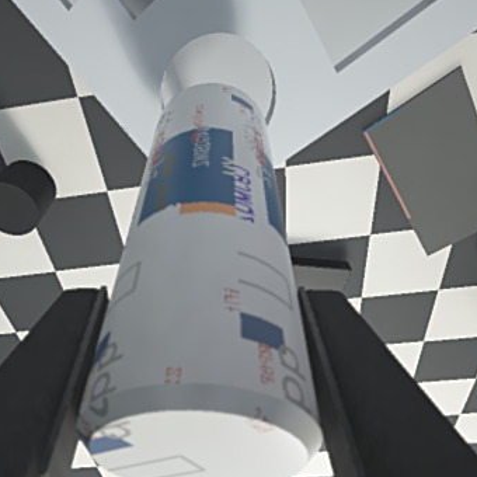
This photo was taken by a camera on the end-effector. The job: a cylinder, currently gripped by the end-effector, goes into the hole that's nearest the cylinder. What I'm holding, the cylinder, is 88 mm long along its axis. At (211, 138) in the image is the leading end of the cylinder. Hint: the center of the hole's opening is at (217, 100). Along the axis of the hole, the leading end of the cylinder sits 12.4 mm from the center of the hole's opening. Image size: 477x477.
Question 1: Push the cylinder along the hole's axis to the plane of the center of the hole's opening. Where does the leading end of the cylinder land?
(210, 125)
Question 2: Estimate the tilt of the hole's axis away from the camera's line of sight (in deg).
13
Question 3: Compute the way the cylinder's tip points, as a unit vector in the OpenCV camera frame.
[0.04, -0.71, 0.70]
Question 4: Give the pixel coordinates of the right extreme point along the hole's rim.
(275, 100)
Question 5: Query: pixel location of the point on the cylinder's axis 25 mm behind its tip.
(209, 186)
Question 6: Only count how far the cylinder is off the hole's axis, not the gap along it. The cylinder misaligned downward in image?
Yes
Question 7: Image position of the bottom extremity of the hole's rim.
(216, 157)
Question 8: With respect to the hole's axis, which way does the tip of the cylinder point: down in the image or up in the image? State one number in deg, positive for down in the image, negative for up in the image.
-8
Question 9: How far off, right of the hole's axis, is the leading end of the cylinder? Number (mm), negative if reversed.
-2.0
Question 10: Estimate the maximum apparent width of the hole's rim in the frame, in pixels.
124
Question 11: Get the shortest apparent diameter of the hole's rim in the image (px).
115
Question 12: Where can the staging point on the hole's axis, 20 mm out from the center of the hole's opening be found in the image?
(220, 119)
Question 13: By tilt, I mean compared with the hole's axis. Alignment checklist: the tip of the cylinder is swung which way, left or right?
right
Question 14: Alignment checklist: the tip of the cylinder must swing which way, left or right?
left
